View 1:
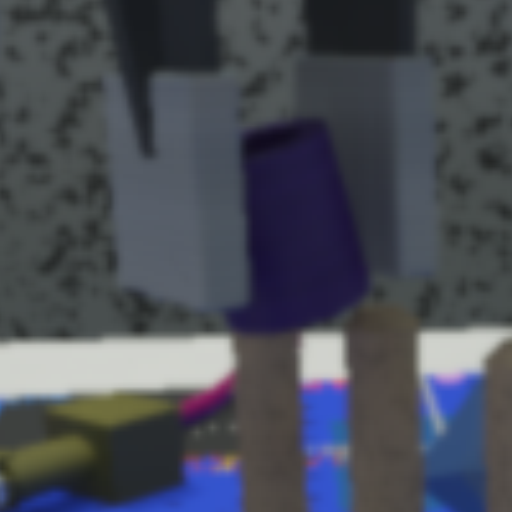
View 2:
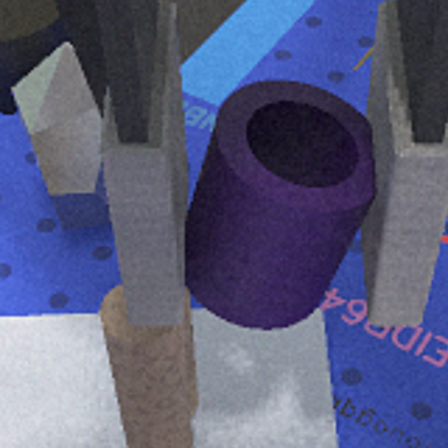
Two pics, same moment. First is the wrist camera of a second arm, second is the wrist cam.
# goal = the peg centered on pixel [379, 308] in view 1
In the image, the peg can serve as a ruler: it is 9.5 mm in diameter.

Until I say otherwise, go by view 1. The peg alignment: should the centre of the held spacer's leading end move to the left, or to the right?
Right

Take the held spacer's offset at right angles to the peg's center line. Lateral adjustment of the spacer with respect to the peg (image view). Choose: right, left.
Right

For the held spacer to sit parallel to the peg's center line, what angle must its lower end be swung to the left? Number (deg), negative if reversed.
+13

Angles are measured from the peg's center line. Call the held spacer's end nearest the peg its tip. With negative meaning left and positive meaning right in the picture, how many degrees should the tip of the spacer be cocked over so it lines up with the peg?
-13°

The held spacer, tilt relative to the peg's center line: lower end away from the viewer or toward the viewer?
Away

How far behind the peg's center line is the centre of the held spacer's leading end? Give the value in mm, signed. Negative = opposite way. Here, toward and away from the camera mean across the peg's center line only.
-9.3
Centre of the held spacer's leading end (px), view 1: (299, 305)
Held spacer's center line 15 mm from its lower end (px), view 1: (264, 185)
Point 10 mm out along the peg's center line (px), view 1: (376, 228)
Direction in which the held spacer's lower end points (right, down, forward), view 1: [0.27, 0.90, 0.34]
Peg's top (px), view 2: (138, 300)
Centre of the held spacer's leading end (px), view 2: (251, 267)
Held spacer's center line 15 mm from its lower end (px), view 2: (288, 177)
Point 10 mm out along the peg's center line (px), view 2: (130, 242)
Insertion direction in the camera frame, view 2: [0.00, 0.55, 0.84]
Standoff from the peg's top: 2.8 mm
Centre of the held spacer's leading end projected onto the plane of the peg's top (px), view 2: (251, 283)
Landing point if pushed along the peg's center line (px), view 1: (300, 328)

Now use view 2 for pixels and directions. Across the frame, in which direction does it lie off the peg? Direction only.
right

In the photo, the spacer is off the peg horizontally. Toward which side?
The right side
